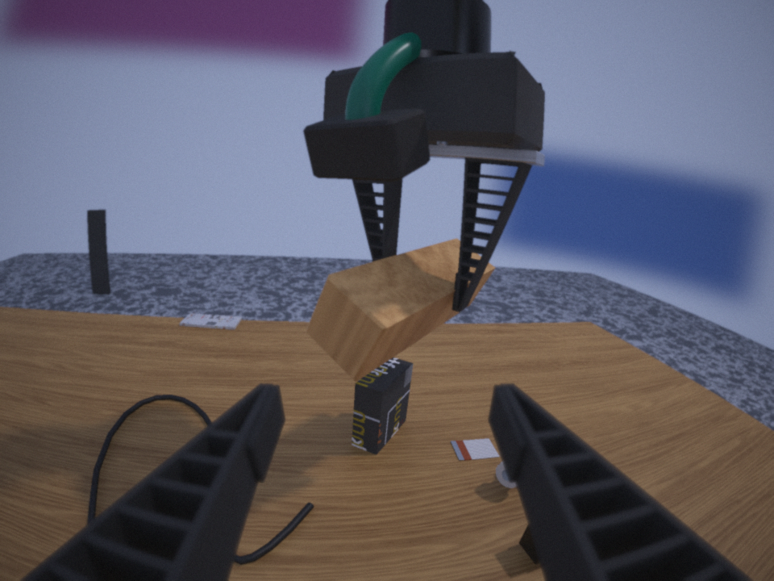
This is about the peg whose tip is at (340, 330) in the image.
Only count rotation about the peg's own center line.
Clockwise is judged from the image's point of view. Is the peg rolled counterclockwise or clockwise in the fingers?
Clockwise
